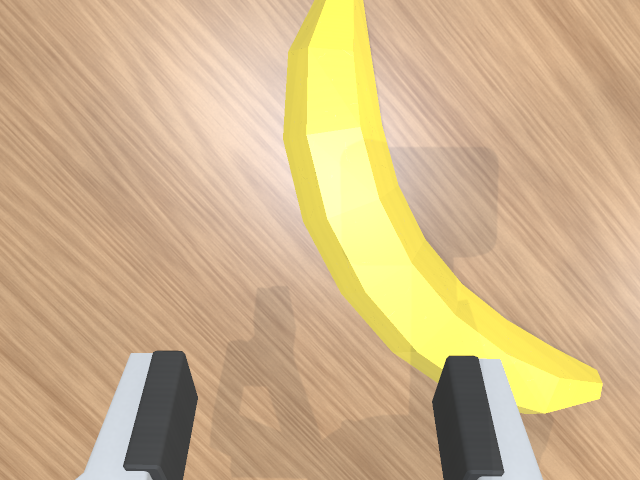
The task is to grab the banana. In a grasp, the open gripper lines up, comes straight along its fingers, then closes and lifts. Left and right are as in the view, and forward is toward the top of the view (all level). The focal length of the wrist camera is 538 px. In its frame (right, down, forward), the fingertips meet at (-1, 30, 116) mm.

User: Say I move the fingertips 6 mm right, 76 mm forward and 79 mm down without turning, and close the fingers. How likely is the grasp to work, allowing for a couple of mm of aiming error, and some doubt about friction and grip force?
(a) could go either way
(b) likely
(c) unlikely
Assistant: b

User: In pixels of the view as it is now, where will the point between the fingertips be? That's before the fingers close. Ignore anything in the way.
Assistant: (335, 62)

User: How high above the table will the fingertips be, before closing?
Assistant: 16 mm

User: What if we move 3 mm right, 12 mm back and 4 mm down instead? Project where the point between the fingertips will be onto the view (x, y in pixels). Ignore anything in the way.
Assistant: (330, 419)

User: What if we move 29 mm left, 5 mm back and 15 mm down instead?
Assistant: (195, 368)

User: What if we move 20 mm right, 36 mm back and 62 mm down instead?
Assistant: (376, 396)

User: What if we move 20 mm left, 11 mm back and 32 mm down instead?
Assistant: (244, 365)
